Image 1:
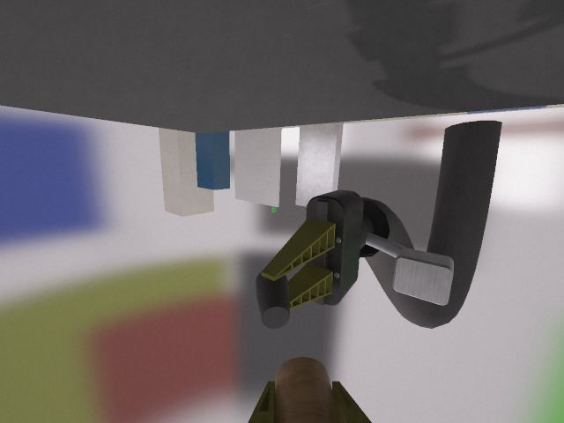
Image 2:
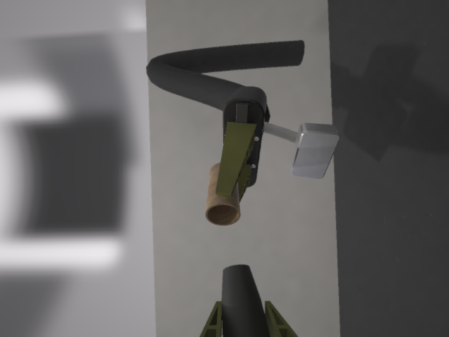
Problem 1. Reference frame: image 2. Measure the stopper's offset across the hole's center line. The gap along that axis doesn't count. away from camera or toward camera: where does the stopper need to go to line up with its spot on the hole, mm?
toward camera, 13.0 mm
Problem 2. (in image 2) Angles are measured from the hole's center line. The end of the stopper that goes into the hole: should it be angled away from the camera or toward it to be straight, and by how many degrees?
Away from the camera, 7°
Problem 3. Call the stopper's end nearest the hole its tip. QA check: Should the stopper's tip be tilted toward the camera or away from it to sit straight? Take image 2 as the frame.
The tip should be tilted 7° away from the camera.
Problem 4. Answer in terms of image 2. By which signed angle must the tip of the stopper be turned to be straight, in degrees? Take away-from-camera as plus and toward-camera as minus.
+7°
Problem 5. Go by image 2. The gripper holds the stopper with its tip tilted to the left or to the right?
The tip is tilted to the left.
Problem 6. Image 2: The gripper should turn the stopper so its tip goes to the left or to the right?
So the tip goes to the right.
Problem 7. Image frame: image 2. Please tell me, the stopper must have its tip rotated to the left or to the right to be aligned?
To the right.
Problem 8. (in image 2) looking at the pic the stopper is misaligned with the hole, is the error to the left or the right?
to the right
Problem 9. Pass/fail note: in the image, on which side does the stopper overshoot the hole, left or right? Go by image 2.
Right
